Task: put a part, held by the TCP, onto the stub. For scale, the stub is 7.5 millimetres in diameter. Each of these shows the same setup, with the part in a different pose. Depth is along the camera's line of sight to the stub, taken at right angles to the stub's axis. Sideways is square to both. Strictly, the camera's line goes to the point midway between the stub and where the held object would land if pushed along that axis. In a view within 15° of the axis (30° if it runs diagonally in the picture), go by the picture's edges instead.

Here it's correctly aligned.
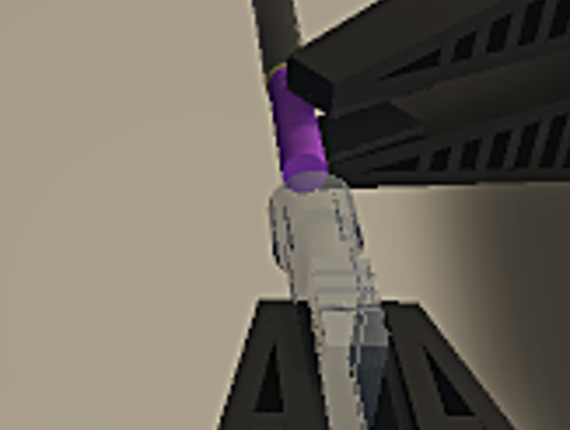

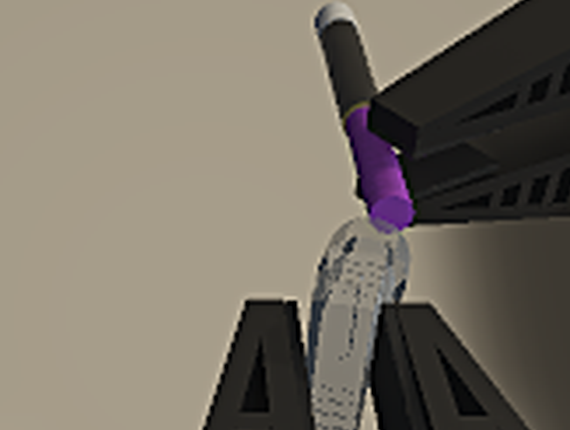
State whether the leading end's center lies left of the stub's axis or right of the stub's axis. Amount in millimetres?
Left, 5 mm
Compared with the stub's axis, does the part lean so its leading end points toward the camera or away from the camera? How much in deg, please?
Away, 20°
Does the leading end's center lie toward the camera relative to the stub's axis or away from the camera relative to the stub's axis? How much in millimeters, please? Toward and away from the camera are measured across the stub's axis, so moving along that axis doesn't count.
Toward, 2 mm
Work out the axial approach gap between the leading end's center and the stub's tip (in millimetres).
12 mm

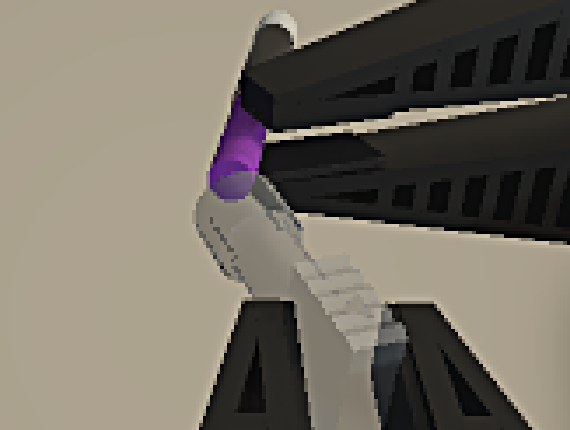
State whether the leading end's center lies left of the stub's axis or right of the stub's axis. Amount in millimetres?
Right, 2 mm
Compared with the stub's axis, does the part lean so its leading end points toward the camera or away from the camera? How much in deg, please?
Toward, 1°
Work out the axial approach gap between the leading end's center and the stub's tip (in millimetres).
9 mm

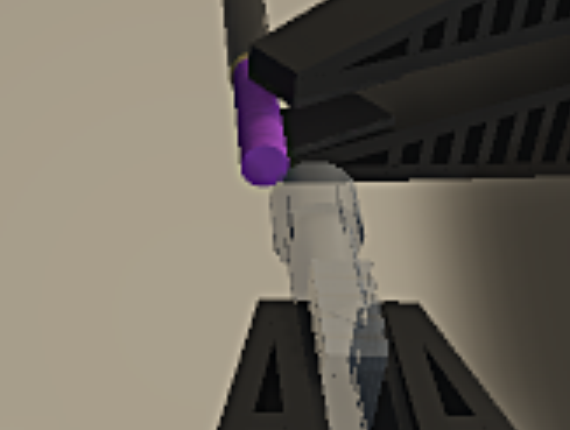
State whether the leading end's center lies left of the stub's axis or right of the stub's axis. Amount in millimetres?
Right, 6 mm
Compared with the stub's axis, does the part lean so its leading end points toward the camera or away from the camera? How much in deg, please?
Toward, 4°
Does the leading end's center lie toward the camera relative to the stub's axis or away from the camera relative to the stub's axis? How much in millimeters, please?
Away, 4 mm
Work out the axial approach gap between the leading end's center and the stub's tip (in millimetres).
5 mm

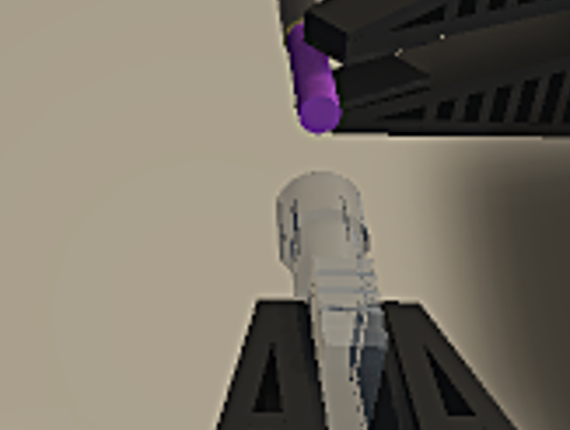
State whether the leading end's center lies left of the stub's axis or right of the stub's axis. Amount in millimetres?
Left, 3 mm
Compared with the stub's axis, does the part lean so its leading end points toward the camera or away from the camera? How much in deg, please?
0°
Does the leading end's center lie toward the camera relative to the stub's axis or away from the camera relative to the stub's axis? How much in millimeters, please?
Toward, 1 mm
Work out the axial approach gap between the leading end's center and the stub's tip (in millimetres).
30 mm

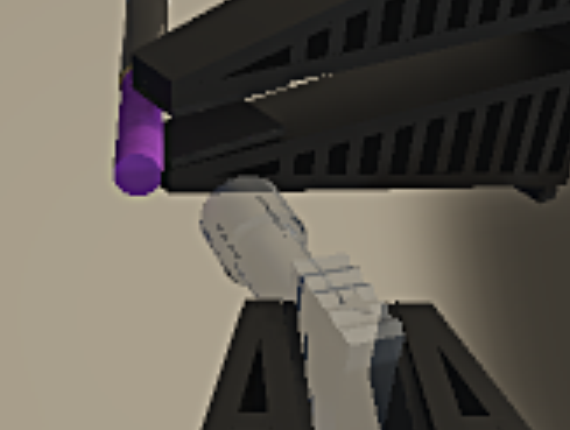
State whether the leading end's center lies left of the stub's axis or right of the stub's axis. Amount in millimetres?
Right, 16 mm
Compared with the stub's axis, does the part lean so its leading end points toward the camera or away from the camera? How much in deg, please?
Toward, 1°
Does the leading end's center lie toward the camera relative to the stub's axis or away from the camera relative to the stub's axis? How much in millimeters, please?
Away, 4 mm
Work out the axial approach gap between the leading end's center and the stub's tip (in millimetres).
4 mm

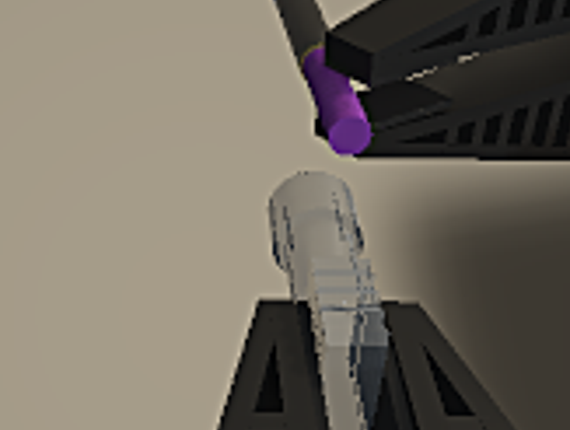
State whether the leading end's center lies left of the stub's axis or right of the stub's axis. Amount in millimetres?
Left, 10 mm
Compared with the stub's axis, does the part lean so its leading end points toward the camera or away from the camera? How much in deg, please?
Toward, 2°
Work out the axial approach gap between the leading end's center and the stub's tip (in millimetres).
22 mm

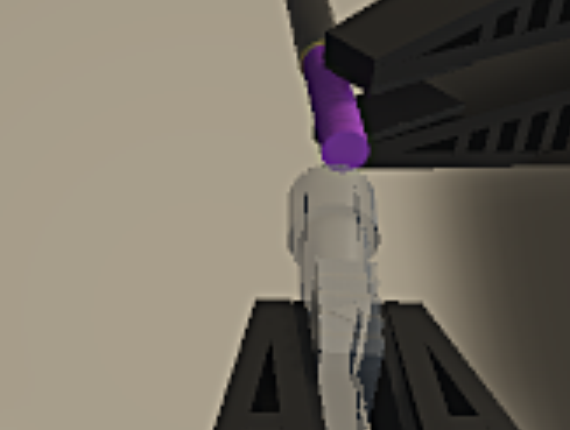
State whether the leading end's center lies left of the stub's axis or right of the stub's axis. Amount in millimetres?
Left, 4 mm
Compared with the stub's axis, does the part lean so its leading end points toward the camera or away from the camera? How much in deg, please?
Toward, 2°
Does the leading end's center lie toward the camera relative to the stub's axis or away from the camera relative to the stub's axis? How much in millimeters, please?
Away, 3 mm
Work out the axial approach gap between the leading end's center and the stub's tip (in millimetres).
8 mm
